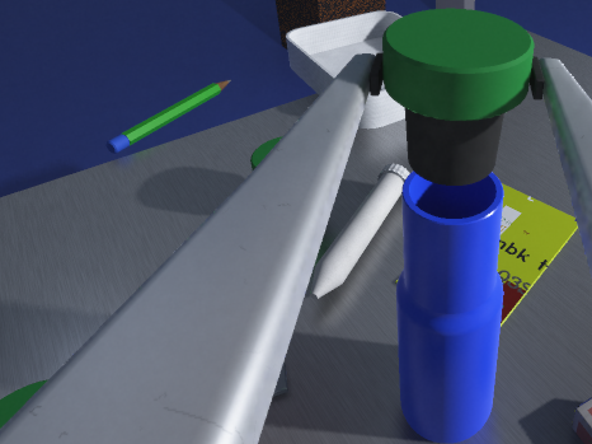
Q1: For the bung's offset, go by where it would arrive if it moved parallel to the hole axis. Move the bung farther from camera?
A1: Yes
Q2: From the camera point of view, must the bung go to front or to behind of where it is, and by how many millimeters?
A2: To behind, 7.9 mm
